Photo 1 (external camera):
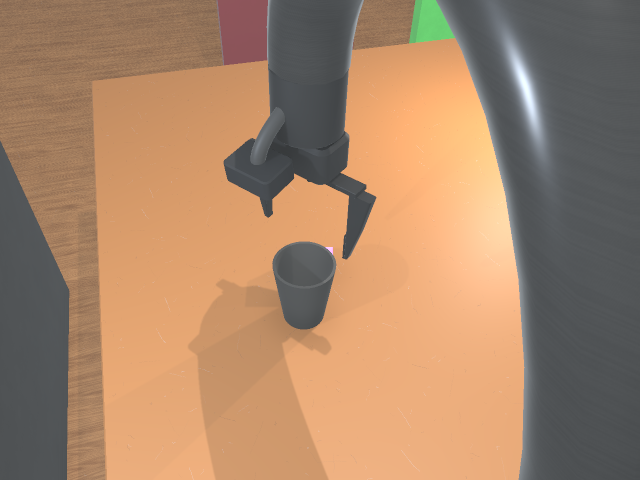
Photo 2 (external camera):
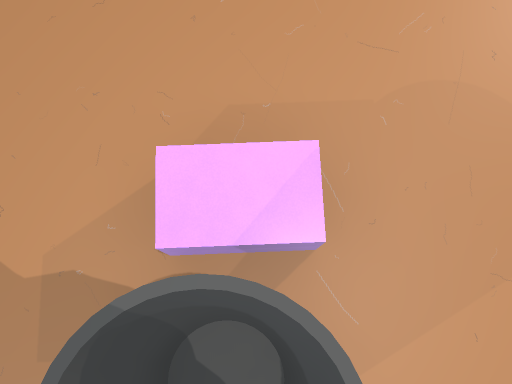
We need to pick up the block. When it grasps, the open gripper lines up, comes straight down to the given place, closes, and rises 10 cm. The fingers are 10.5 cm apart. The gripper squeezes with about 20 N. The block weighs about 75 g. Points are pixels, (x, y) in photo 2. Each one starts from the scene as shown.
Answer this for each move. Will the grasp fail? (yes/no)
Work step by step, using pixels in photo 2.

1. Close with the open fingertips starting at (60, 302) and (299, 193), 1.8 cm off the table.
Way in: a finger hits the block at (310, 192).
Answer: yes

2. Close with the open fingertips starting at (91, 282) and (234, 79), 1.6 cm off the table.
Way in: clear.
The fingers overlap it by 1.6 cm from their tips.
They only catch its edge, so the first finger pushes it aside.
Answer: yes
